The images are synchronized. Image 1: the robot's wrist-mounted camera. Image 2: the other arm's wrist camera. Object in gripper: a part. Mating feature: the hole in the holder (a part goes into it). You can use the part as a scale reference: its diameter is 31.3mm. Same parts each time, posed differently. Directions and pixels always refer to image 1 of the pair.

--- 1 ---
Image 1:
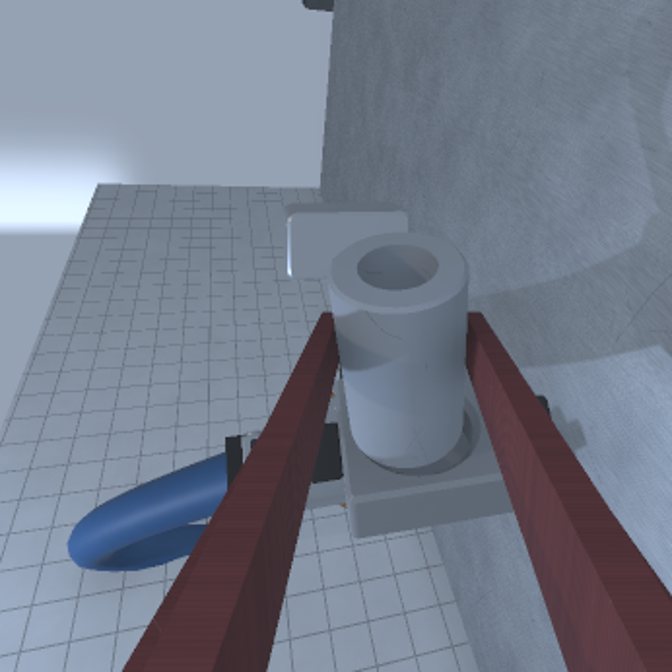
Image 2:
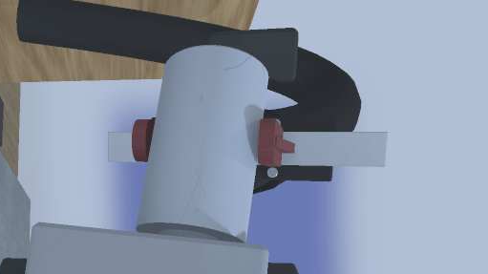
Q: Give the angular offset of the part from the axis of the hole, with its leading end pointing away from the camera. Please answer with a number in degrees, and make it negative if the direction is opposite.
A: 4
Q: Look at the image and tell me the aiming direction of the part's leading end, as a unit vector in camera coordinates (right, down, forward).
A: [0.06, 0.81, 0.59]

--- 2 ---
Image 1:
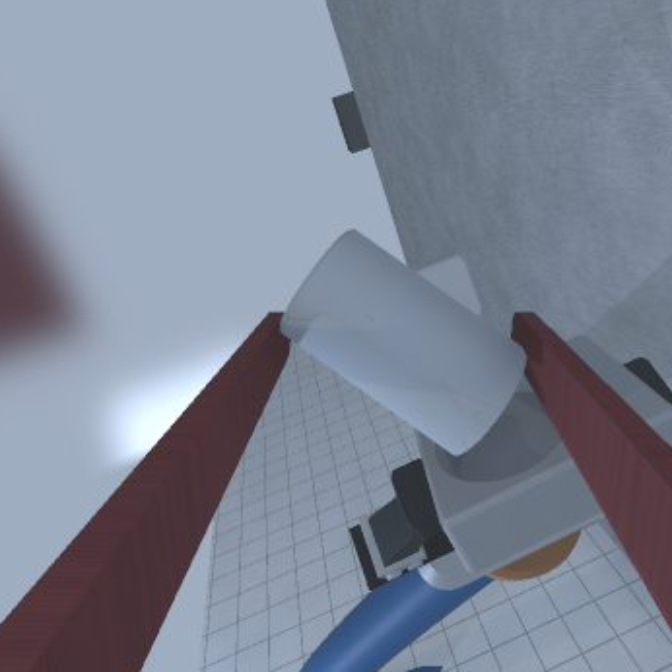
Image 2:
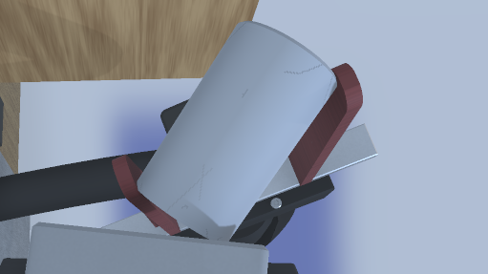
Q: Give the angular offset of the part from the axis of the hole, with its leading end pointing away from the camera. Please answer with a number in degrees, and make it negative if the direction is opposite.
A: -17
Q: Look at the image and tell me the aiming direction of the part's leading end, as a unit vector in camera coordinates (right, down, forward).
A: [0.82, 0.58, -0.01]

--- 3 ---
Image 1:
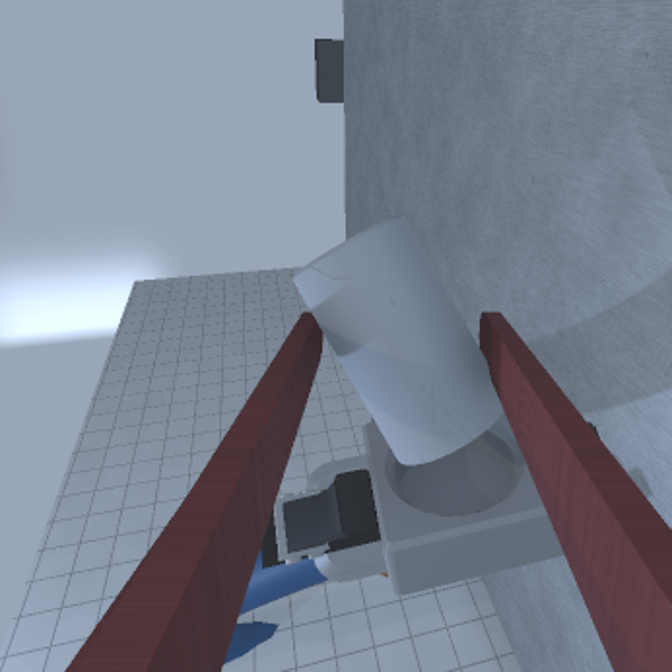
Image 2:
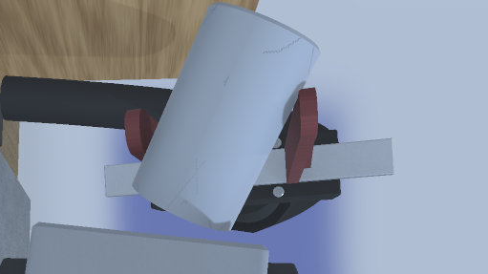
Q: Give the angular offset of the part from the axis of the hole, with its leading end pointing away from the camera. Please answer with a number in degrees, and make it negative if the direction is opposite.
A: -19
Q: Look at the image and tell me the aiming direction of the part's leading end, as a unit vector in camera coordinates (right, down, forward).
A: [0.50, 0.87, 0.04]

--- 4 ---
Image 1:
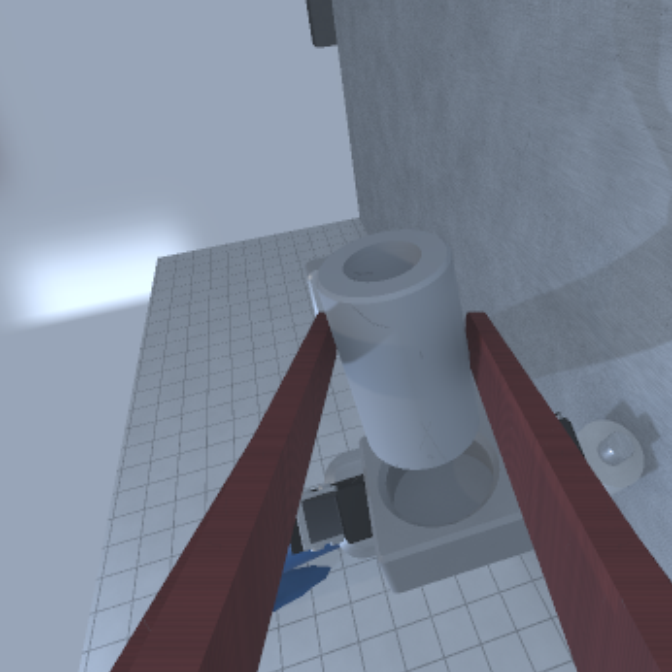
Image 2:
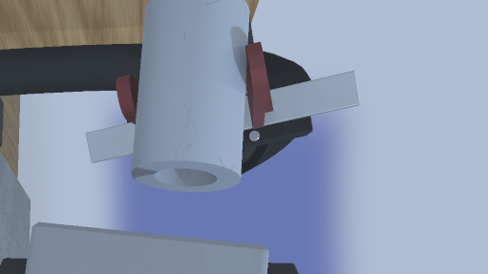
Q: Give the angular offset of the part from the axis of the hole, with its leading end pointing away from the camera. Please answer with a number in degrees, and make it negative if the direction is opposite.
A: 1
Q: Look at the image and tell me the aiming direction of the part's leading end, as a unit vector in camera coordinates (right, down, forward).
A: [0.21, 0.84, 0.51]
